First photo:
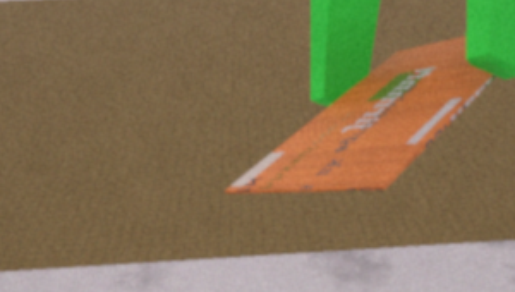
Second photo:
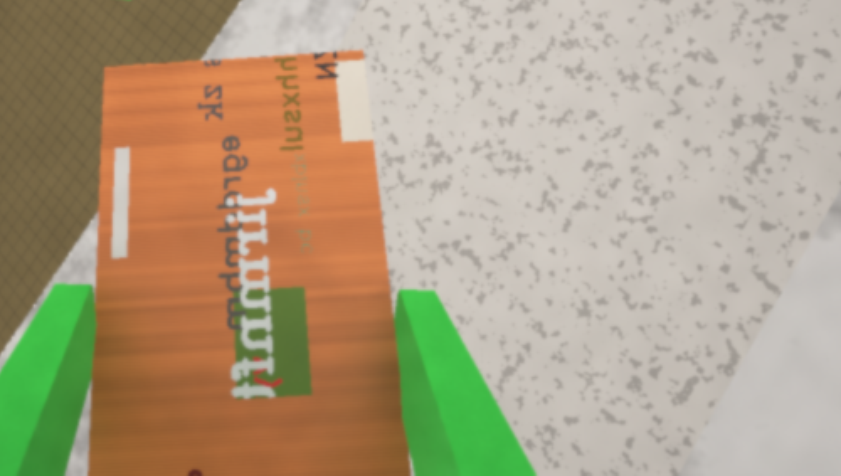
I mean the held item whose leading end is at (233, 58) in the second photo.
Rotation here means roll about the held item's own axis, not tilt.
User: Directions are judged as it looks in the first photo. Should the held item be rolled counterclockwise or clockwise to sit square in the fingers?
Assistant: counterclockwise
